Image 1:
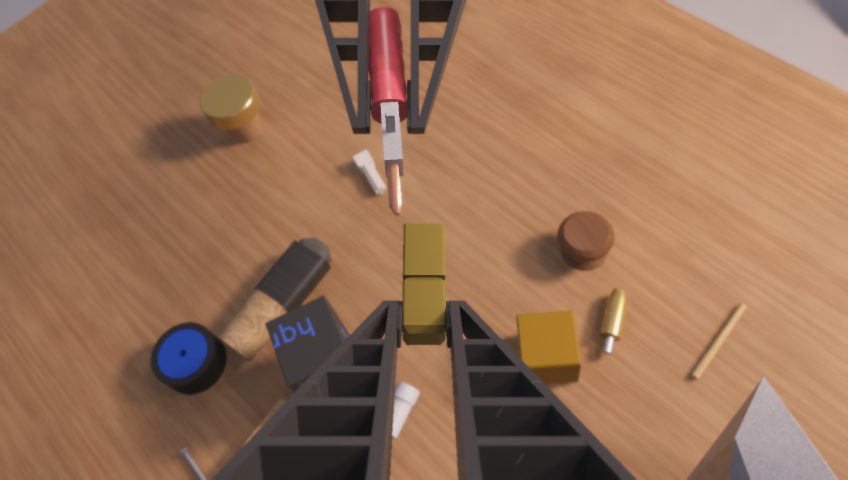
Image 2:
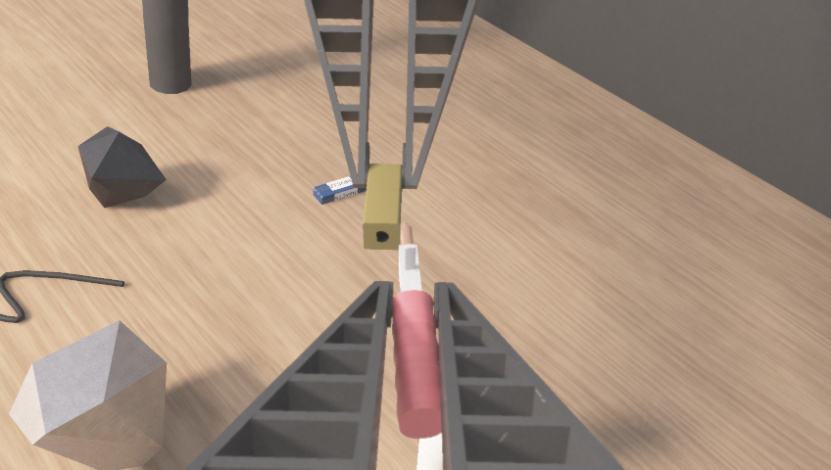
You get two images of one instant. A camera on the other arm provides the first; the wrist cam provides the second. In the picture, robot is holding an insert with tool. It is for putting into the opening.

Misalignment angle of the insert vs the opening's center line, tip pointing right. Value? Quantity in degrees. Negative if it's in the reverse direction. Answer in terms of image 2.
-4
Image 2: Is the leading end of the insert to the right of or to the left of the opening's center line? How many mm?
Right, 7.0 mm
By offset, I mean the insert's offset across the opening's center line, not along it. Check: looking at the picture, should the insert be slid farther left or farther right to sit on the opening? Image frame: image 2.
Farther left
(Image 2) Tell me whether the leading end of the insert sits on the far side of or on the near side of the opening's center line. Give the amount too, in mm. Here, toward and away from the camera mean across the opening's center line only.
Near side, 7.6 mm
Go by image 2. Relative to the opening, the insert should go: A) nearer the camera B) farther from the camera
B
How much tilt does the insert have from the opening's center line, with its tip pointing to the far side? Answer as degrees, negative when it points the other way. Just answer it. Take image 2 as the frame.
4
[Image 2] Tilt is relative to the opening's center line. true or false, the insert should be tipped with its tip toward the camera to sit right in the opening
true
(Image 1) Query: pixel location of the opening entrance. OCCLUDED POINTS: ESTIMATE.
[423, 234]
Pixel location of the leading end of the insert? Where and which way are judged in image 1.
[397, 214]
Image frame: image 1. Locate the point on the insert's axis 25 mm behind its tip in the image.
[391, 139]
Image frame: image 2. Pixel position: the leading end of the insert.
[404, 224]
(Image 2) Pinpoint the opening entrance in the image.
[381, 236]
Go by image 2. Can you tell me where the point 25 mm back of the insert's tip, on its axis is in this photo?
[409, 280]
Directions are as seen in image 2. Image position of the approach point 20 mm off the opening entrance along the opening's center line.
[377, 283]
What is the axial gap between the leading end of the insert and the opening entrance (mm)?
2.1 mm
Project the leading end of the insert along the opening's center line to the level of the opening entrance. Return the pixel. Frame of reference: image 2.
[404, 220]
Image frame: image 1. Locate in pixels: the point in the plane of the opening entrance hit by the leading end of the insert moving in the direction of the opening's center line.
[397, 220]
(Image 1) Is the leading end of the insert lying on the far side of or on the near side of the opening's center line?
Near side
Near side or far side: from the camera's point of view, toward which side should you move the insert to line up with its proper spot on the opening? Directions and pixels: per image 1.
Far side
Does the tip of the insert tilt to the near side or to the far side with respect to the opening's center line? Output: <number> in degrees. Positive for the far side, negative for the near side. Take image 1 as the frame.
4
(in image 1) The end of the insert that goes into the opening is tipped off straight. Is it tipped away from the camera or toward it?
away
